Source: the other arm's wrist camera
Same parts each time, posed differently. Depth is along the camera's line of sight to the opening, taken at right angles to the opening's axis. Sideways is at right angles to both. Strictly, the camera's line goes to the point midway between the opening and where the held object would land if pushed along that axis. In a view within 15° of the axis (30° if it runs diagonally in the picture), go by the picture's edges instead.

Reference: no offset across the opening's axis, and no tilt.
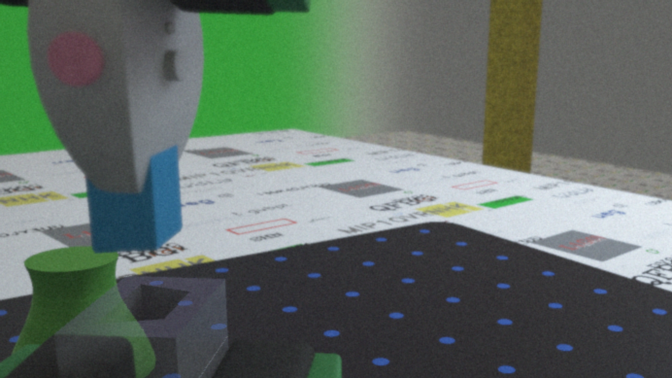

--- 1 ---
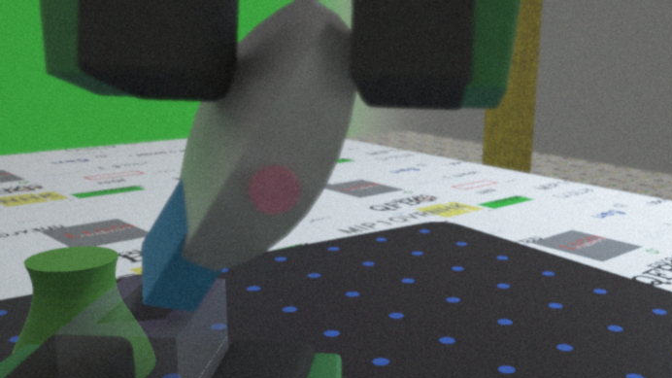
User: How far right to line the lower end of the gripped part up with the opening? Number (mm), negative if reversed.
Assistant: -1.7
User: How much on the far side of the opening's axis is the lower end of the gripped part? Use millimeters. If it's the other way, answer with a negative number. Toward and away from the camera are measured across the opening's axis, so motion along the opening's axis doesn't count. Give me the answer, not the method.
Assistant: -1.4
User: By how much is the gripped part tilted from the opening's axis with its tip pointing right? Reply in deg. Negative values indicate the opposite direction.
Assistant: -30
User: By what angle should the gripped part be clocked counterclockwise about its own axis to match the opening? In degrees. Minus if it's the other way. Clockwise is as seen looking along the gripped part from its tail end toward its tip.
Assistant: -24
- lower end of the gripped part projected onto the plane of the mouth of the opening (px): [168, 306]
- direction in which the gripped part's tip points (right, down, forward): [-0.57, 0.78, 0.27]

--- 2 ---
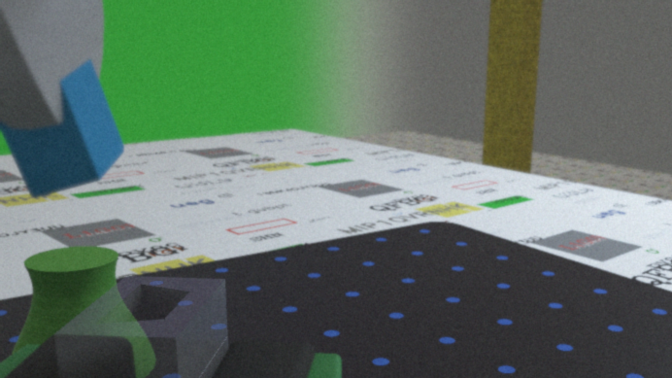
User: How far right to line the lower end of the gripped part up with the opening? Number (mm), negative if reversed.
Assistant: 4.3
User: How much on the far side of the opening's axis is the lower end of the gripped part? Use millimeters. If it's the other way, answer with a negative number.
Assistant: -2.3
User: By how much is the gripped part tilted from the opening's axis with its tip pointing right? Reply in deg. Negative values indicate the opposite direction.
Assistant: 15
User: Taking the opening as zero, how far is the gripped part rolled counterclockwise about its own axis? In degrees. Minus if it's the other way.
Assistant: 3
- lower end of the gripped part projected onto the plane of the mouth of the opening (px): [99, 317]
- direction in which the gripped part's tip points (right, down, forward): [0.16, 0.87, 0.47]

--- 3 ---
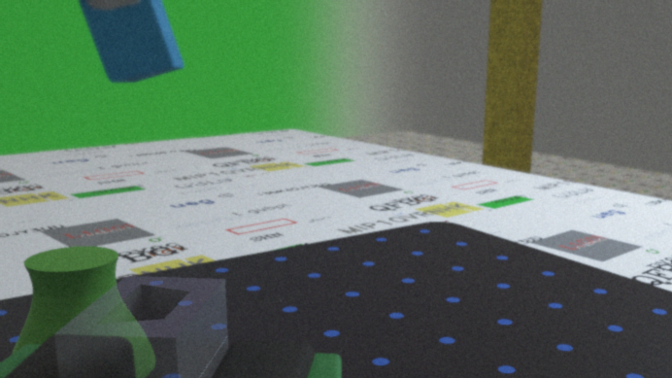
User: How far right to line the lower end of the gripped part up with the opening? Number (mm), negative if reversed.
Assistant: -1.7
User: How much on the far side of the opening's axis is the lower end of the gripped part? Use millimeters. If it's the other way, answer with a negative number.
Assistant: -0.8
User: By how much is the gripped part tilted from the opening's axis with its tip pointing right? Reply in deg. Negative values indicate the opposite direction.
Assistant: 16
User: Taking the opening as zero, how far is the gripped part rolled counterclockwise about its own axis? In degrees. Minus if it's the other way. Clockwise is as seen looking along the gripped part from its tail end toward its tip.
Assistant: 11
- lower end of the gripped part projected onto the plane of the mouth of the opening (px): [167, 305]
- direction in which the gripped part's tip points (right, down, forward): [0.26, 0.93, 0.25]

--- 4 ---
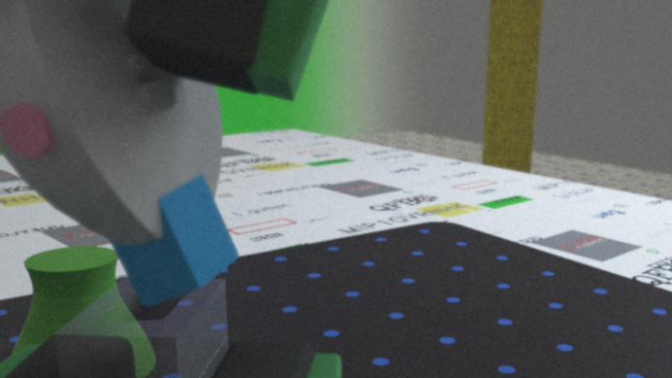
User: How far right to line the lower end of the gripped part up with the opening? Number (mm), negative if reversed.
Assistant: -4.5
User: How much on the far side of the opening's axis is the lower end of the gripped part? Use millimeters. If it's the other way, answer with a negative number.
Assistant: -4.8
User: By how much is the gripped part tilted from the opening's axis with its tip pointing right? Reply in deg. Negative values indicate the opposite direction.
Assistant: 20
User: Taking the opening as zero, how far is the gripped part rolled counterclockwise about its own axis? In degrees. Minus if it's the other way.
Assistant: -16
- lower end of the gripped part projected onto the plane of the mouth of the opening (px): [200, 317]
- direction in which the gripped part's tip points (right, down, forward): [0.33, 0.90, 0.29]

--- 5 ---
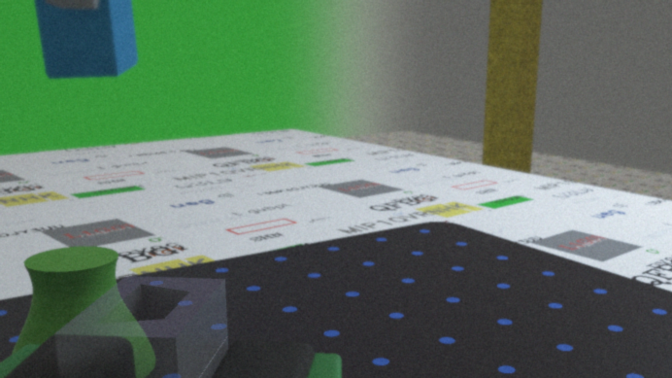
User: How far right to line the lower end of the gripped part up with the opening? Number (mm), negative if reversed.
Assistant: 2.6
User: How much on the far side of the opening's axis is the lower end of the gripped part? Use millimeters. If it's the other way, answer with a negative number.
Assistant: -0.2
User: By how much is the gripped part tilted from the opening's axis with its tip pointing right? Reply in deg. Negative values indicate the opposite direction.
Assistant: 2
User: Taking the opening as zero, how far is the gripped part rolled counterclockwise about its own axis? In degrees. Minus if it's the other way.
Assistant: 7
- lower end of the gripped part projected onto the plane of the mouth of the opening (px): [119, 307]
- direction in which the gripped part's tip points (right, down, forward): [-0.03, 0.93, 0.37]

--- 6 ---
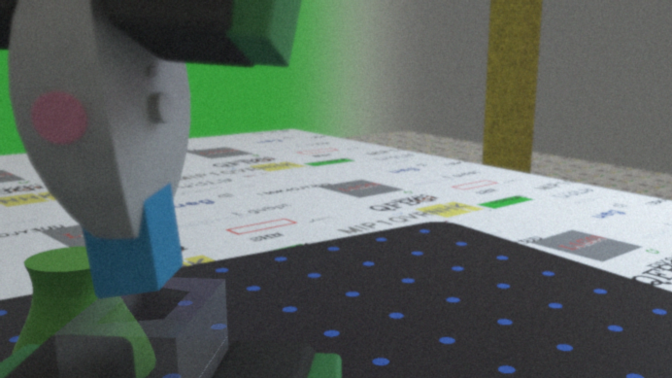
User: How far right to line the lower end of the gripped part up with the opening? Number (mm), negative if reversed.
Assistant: 0.1
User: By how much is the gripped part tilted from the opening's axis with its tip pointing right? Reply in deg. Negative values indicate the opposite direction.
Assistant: 5
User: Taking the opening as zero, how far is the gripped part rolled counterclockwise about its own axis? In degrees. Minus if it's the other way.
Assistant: 0
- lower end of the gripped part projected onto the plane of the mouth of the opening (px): [147, 303]
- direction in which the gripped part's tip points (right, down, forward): [0.05, 0.95, 0.31]

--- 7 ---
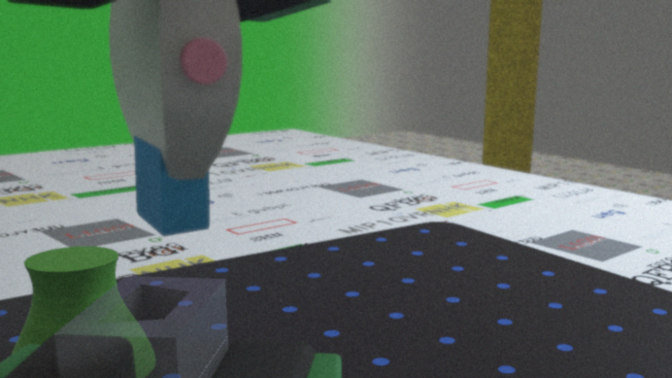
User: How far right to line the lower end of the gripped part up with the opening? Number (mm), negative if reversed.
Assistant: -2.9
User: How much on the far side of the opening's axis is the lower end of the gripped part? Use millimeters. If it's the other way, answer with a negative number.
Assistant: 6.5
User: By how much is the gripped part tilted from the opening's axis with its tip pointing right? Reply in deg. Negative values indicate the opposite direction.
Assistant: -2
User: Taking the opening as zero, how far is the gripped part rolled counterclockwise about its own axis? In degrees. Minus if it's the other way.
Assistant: 34
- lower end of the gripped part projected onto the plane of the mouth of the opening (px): [178, 279]
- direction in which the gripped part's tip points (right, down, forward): [-0.07, 0.97, 0.25]
